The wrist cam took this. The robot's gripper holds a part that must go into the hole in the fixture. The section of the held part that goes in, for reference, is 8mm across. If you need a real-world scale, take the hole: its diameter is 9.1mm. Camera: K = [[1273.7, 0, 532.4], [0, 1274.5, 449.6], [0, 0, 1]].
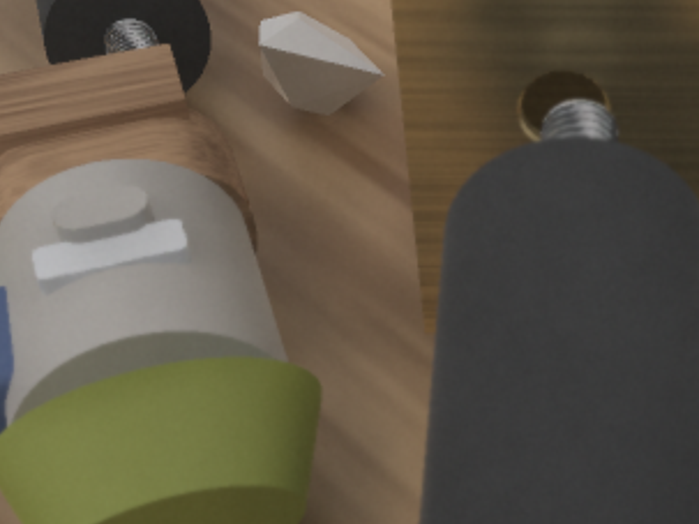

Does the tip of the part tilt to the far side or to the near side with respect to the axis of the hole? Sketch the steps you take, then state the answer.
If it were straight, the part would be seen about 35° from end-on
It's seen about 36° from end-on
Its rear end leans 36 - 35 = 1° to the far side, so its tip points to the near side
So: Near side
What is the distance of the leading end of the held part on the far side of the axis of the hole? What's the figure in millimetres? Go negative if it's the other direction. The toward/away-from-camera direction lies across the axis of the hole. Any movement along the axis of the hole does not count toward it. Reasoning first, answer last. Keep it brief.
Tip at [579, 129], hole at [563, 110]
Gap along the axis ≈ 6.2 mm
Pushed straight in, it lands at [579, 94]
Its miss has a component of 15.9 px to the near side
Scale that way ≈ 8.17 px/mm
Offset = 15.9 / 8.17 = 1.9 mm
So: -1.9
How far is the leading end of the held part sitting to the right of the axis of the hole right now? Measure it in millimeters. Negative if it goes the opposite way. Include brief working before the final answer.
Tip at [579, 129], hole at [563, 110]
Gap along the axis ≈ 6.2 mm
Pushed straight in, it lands at [579, 94]
Its miss has a component of 16.1 px right
Scale that way ≈ 9.48 px/mm
Offset = 16.1 / 9.48 = 1.7 mm
So: 1.7
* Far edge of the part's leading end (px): [579, 160]
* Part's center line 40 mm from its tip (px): [569, 429]
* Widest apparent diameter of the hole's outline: 86 px
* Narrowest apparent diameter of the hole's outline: 73 px
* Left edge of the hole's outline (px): [520, 110]
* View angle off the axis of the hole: 34°
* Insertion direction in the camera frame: [0.02, -0.76, 0.66]
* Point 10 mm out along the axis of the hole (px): [562, 168]
